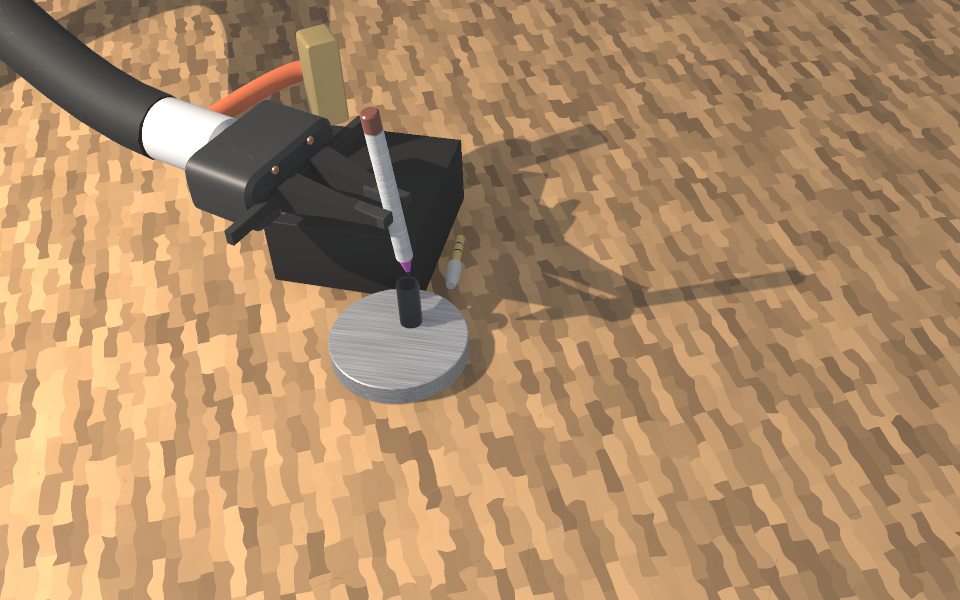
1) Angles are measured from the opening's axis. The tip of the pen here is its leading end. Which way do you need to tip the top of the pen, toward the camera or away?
away
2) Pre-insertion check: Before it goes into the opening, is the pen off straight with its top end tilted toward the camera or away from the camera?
Its top end is tilted 4° toward the camera.
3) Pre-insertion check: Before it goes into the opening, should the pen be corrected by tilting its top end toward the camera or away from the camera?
Its top end should be tilted 4° away from the camera.
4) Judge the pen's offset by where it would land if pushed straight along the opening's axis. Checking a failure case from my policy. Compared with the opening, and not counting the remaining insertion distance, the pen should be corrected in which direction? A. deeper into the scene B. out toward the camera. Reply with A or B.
A
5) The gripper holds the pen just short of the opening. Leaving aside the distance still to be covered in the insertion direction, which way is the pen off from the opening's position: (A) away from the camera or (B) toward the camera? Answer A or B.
B
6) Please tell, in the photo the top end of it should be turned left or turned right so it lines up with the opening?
right
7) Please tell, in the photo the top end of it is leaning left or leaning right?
left
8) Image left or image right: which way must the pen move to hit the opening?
Image left
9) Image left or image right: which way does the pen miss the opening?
Image right
